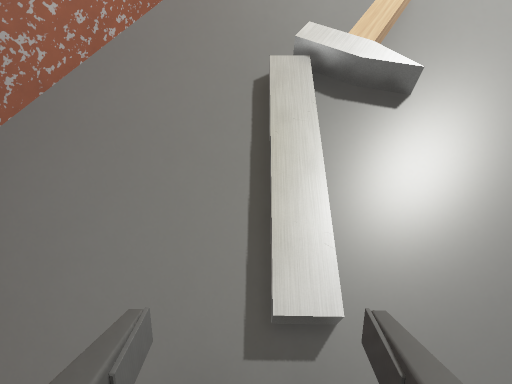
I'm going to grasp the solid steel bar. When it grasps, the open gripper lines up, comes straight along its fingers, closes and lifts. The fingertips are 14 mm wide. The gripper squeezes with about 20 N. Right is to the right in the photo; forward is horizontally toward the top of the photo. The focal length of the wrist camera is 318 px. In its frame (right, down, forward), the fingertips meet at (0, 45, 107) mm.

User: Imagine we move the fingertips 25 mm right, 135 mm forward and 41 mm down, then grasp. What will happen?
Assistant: It's held firmly, and lifts cleanly.

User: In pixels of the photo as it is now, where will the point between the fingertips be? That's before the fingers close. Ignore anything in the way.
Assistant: (293, 126)

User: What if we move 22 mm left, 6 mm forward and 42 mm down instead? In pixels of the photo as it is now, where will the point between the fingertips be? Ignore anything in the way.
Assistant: (208, 331)

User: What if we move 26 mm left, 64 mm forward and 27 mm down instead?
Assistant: (206, 204)

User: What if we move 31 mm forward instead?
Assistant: (256, 239)
